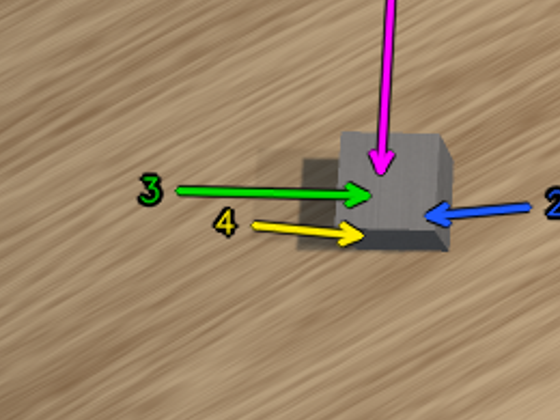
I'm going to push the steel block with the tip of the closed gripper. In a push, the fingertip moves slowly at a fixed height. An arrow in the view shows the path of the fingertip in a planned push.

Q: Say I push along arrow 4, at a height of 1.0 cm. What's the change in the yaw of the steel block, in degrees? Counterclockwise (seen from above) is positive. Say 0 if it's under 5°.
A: 43

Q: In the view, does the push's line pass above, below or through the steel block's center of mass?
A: Below it

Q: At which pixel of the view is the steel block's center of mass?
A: (396, 193)

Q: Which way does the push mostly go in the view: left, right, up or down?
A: right

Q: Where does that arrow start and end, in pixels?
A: From (255, 225) to (359, 235)
